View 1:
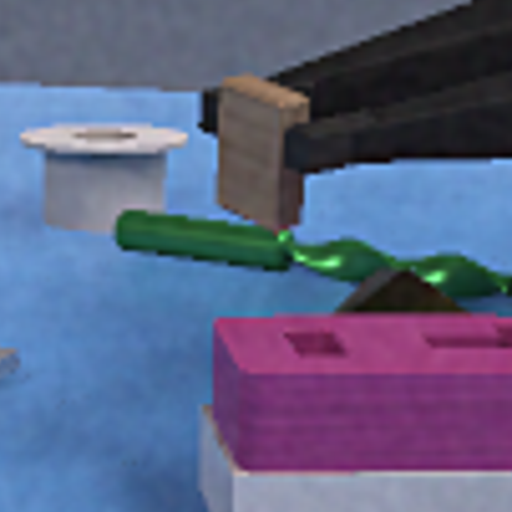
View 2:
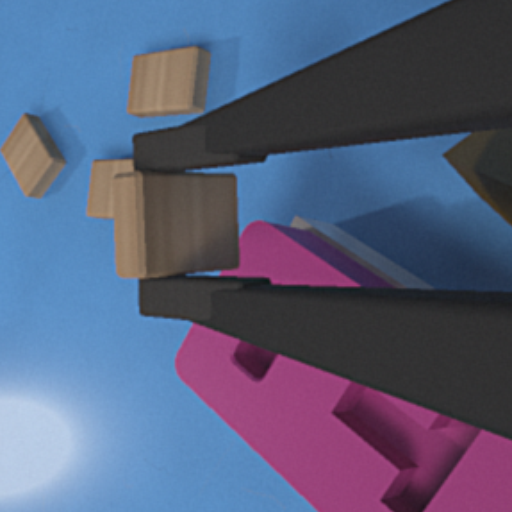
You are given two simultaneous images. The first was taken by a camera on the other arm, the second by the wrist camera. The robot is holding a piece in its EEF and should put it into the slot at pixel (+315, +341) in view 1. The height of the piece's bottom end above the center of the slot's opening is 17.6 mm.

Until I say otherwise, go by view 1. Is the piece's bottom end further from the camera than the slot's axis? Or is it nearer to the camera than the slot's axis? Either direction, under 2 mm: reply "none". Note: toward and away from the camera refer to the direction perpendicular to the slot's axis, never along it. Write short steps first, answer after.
View 1: leading end at (258, 216), slot at (315, 341)
View 2: leading end at (226, 221), slot at (265, 331)
Let g be the gap along the axis, d the offset away from view 1's camera, and s the offset to the right in view 1
s ≈ -10.4 mm
In view 1 it looks 20.9 mm out along the axis: 0.97 g + 0.25 d = 20.9
In view 2 it looks -18.6 mm across the axis (down is positive): -0.73 d + 0.68 s = -18.6
Solving: g = 17.5 mm, d = 15.8 mm
Answer: Further
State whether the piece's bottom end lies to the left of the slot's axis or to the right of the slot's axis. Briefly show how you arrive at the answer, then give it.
Leading end at (258, 216), slot at (315, 341)
Gap along the axis ≈ 17.6 mm
Pushed straight in, it lands at (255, 316)
Its miss has a component of 60.8 px to the left
Scale that way ≈ 5.86 px/mm
Offset = 60.8 / 5.86 = 10.4 mm
Answer: Left
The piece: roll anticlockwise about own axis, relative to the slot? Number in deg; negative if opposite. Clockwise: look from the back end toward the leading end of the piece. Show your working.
Across its leading end, its midline runs from (246, 219) to (269, 213)
Matched to the slot, that would run from (242, 216) to (273, 216)
So it's rolled about 30° anticlockwise
Answer: 30
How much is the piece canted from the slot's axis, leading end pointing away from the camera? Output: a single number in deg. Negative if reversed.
10
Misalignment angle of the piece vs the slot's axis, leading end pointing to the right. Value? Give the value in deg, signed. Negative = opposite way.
-1
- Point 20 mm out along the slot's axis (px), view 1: (319, 222)
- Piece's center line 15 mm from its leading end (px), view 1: (262, 133)
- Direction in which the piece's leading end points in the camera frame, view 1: [-0.02, 0.84, 0.54]
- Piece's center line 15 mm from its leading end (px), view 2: (163, 224)
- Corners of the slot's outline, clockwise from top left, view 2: (272, 279), (305, 304), (258, 382), (229, 356)
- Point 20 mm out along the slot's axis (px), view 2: (199, 328)
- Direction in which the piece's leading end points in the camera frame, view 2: [0.79, -0.05, 0.61]
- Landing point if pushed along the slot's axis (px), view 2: (282, 232)
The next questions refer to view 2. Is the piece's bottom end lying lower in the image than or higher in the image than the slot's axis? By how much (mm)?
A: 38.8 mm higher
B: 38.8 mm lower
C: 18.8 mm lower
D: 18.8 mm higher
D
